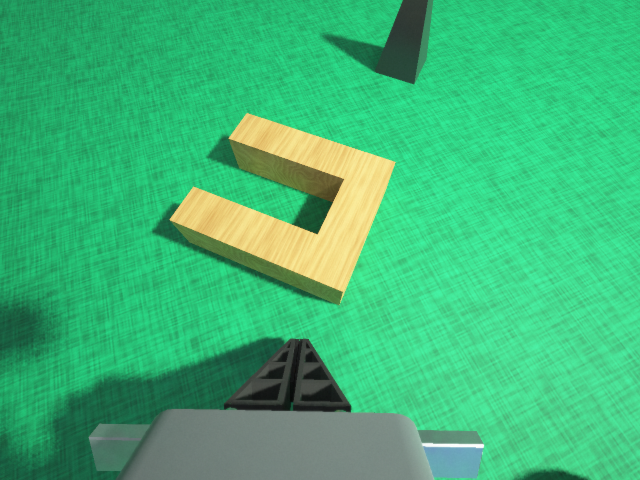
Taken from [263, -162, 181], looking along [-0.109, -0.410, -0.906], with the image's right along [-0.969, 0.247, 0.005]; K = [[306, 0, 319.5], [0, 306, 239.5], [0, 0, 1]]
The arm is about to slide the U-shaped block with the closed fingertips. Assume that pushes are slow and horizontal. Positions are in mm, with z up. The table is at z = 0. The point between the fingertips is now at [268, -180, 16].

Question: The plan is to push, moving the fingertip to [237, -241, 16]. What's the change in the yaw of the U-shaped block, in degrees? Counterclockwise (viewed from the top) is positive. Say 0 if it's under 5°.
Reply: 19
